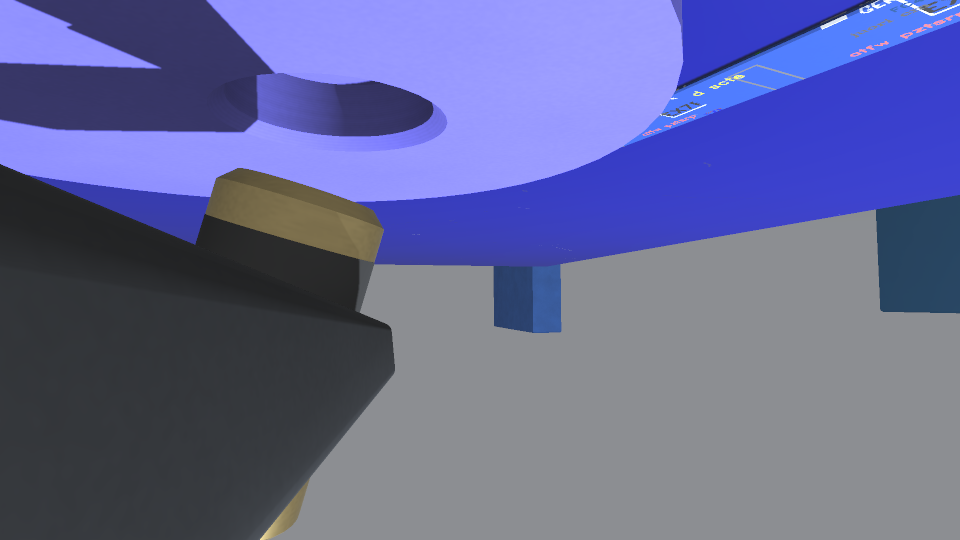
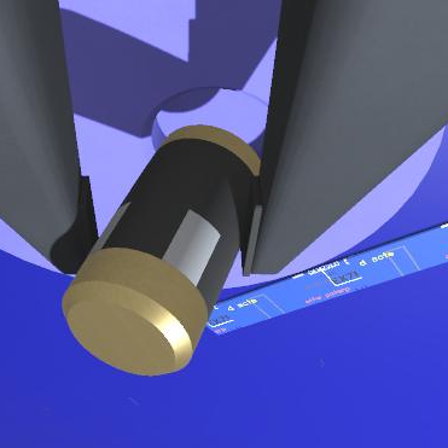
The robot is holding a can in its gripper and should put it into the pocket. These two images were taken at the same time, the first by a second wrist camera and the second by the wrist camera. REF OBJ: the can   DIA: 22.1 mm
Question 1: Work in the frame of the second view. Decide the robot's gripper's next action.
Swing the can's back end 16° right and 5° away from the camera, pivoting on its leading end. Shift the can 5 mm away from the camera. Then guide it straight in.
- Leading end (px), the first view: (308, 191)
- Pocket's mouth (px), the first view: (333, 120)
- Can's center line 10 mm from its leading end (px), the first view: (286, 262)
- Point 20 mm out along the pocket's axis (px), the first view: (331, 258)
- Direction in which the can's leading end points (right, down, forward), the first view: [0.28, -0.96, 0.02]
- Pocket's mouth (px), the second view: (216, 146)
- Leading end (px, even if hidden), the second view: (214, 165)
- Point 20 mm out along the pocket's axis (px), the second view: (211, 215)
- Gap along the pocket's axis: 11 mm
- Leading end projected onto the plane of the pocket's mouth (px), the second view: (217, 129)
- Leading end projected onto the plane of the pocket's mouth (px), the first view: (309, 109)
